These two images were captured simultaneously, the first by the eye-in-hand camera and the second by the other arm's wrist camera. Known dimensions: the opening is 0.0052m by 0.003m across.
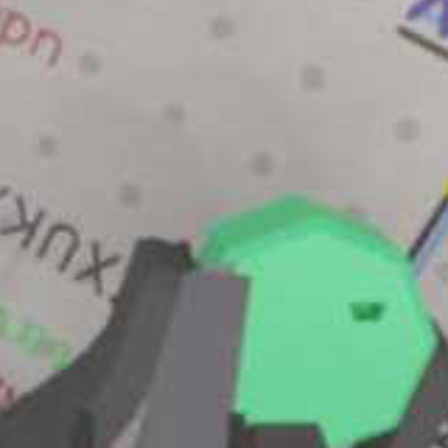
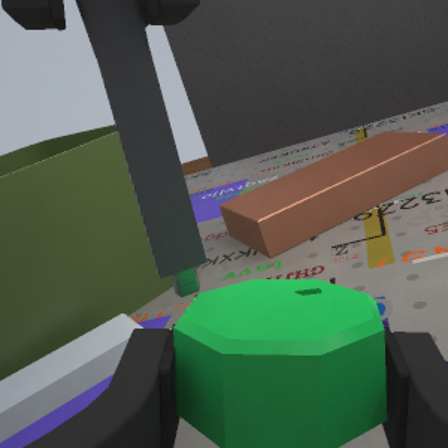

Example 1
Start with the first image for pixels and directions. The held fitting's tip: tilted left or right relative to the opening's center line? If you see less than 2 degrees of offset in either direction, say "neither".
right
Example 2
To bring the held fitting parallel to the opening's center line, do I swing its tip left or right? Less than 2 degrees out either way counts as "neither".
left
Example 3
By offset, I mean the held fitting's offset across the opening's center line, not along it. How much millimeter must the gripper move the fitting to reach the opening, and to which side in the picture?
21.4 mm to the right
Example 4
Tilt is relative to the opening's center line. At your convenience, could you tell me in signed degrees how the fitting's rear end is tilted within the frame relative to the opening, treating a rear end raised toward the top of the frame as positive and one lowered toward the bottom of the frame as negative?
-4°
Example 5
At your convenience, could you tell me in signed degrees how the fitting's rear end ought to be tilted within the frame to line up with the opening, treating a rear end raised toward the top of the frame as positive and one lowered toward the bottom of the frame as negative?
+4°
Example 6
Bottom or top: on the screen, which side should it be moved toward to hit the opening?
bottom
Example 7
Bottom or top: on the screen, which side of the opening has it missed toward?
top
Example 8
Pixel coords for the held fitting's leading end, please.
(221, 270)
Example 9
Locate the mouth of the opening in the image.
(367, 312)
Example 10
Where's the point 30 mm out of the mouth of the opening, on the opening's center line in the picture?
(443, 402)
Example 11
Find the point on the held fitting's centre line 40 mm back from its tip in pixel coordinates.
(190, 412)
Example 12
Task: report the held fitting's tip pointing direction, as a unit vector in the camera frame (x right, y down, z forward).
[0.21, -0.18, 0.96]
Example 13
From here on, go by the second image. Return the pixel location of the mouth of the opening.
(309, 292)
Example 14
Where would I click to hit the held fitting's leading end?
(189, 292)
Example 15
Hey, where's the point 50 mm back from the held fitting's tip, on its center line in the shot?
(115, 26)
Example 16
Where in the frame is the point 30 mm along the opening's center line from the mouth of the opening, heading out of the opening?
(303, 131)
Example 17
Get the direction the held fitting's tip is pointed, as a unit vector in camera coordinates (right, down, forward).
[0.23, 0.96, 0.16]
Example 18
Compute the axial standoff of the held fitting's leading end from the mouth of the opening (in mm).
0.7 mm
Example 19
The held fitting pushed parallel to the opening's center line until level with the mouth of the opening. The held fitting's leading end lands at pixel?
(189, 295)
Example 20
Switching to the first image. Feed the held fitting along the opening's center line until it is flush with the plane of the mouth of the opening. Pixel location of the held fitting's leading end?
(220, 268)
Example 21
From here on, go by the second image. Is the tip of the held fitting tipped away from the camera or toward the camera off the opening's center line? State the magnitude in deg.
away, 8 degrees
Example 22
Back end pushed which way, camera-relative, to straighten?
Away from the camera.
